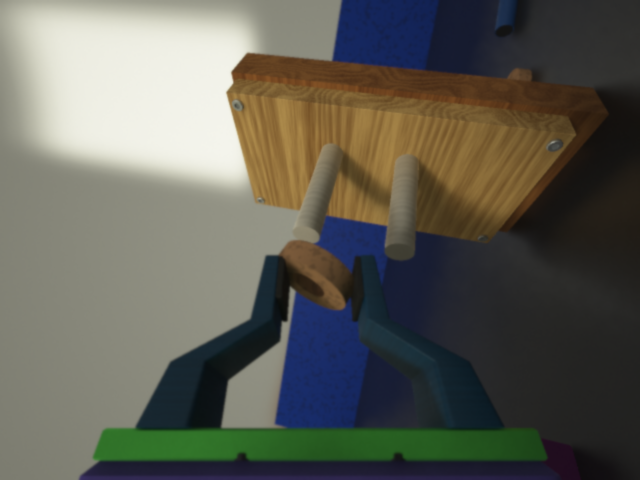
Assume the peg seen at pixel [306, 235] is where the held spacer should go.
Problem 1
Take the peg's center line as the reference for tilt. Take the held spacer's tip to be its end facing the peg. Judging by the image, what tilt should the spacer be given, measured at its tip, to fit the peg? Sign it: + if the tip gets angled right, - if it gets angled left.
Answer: -17°
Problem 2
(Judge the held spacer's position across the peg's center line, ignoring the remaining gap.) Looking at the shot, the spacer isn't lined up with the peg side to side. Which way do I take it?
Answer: Left
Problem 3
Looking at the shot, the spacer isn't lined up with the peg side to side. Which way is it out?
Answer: Right
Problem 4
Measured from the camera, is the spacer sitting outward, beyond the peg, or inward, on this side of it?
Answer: Inward
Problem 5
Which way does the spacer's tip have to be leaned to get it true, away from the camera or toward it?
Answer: Away
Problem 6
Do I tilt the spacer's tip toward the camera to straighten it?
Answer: No.
